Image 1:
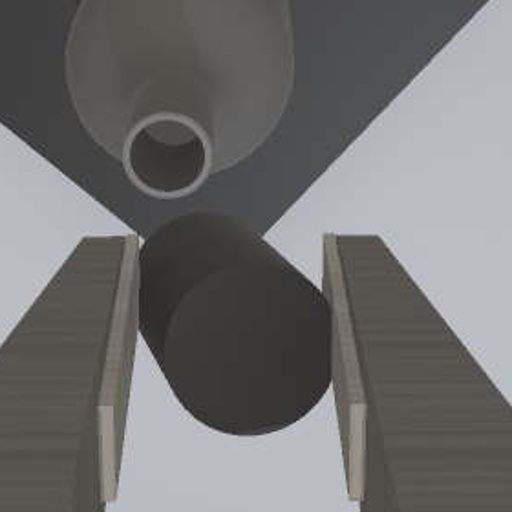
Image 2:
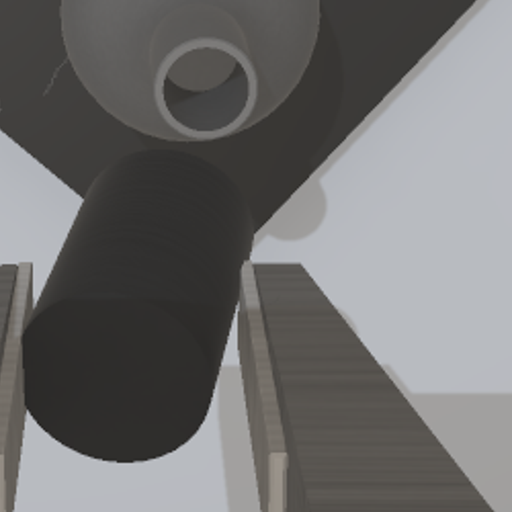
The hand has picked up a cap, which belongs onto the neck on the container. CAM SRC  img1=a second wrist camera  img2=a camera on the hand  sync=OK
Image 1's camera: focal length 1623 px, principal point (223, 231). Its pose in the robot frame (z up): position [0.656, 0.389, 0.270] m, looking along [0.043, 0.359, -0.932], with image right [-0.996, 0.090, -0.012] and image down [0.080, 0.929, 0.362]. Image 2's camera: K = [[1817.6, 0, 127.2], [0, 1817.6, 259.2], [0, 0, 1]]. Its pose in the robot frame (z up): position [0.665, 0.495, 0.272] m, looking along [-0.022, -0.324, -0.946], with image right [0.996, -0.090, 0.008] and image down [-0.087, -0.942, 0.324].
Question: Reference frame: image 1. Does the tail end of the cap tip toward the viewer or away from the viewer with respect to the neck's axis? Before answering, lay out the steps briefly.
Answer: Leading end at (202, 287)
20 mm back along its center line: (244, 339)
If it were straight, that would be at (197, 382)
The difference has a component of 43.5 px toward the viewer
At about 10.92 px/mm, that's 43.5 / 10.92 = 4.0 mm
Its tail end leans asin(4.0 / 20) = 12° that way, so its leading end points away from the viewer
Answer: toward

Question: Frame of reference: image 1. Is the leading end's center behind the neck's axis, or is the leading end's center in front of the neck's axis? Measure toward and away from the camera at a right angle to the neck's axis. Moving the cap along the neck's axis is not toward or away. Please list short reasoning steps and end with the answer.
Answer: Image 1: leading end at (202, 287), neck at (167, 156)
Image 2: leading end at (167, 226), neck at (206, 89)
Let g be the gap along the axis, d the offset away from image 1's camera, and s the offset to the right in image 1
s ≈ 5.1 mm
In image 1 it looks 11.8 mm out along the axis: 0.32 g + 0.95 d - 0.04 s = 11.8
In image 2 it looks 10.4 mm out along the axis: 0.24 g - 0.92 d - 0.3 s = 10.4
Solving: g = 42.8 mm, d = -1.8 mm
Answer: in front

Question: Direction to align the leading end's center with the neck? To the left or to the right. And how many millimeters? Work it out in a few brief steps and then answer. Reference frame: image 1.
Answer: Leading end at (202, 287), neck at (167, 156)
Gap along the axis ≈ 42.7 mm
Pushed straight on, it lands at (211, 146)
Its miss has a component of 42.8 px to the right
Scale that way ≈ 8.39 px/mm
Offset = 42.8 / 8.39 = 5.1 mm
Answer: 5.1 mm left

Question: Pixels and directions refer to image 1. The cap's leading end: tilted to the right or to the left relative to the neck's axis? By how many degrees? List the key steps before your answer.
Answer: Leading end at (202, 287)
20 mm back along its center line: (244, 339)
If it were straight, that would be at (197, 382)
The difference has a component of 42.3 px to the right
At about 12.07 px/mm, that's 42.3 / 12.07 = 3.5 mm
Its tail end leans asin(3.5 / 20) = 10° that way, so its leading end points to the left
Answer: 10° left
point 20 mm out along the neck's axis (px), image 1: (159, 215)
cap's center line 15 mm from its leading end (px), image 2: (134, 319)
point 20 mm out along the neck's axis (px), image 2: (216, 139)
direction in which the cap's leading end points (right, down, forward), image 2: [0.19, -0.48, 0.86]
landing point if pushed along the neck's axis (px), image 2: (155, 101)

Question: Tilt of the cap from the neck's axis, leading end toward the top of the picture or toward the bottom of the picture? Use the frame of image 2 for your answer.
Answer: up

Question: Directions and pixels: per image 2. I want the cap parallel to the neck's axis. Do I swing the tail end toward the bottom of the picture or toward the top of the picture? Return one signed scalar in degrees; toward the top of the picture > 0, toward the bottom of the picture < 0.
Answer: +10
